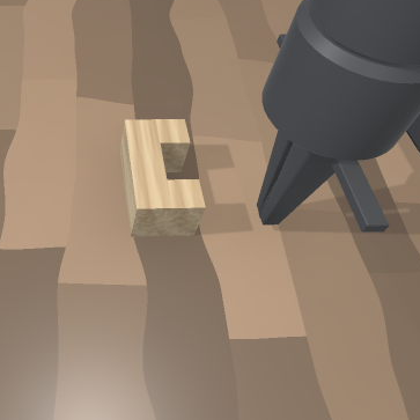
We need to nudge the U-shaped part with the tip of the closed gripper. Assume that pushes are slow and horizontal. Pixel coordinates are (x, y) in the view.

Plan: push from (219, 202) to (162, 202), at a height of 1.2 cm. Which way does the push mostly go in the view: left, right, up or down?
left

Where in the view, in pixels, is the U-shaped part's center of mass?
(154, 176)

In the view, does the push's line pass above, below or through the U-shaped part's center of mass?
Below it

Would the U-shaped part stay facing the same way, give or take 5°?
No.
